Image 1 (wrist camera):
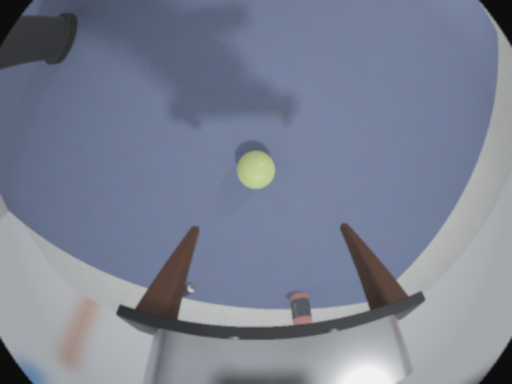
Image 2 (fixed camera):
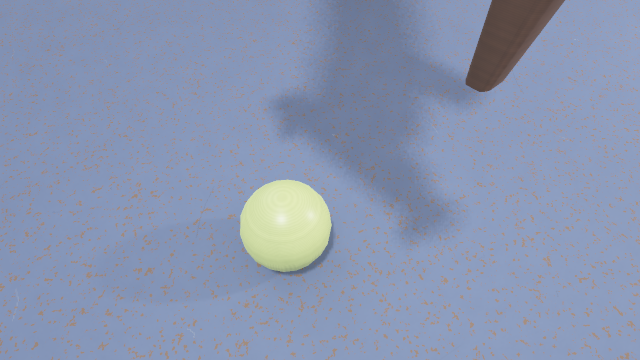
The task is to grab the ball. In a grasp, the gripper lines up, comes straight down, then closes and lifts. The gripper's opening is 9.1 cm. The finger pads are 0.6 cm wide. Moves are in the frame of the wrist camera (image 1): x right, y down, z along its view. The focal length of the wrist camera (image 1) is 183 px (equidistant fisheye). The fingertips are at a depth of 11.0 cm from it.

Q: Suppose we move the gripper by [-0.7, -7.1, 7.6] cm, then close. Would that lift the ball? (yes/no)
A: no

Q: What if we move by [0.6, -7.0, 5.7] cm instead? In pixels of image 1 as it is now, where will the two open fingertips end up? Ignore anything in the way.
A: [224, 142] and [319, 142]

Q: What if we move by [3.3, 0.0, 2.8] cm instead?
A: [251, 222] and [359, 217]
